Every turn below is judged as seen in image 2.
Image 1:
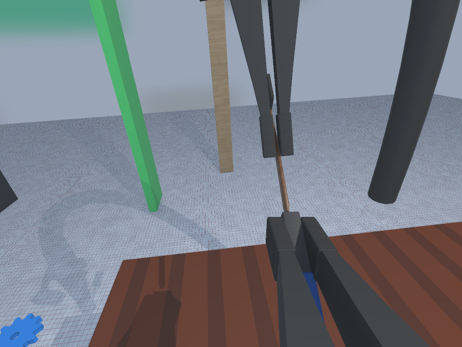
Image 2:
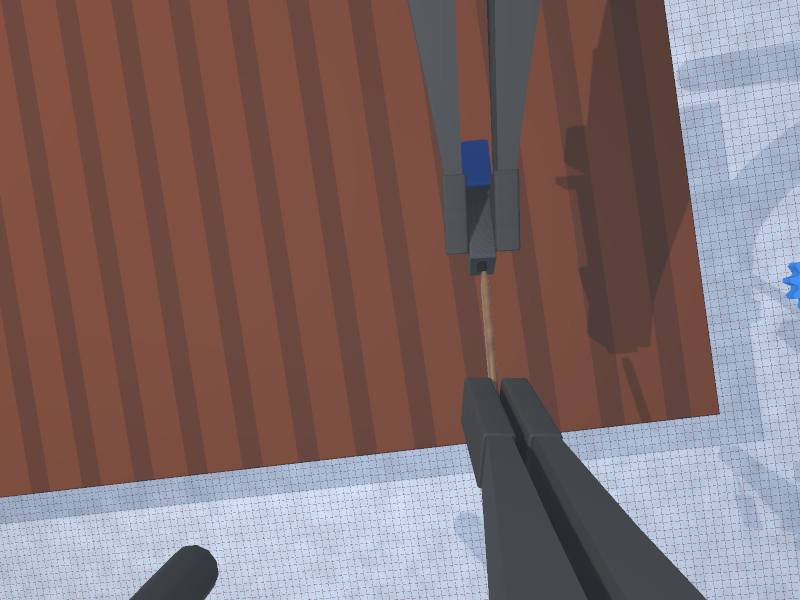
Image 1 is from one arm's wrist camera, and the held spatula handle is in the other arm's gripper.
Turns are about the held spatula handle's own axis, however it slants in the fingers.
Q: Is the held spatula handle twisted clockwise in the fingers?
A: no
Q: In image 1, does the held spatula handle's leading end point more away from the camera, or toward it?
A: toward
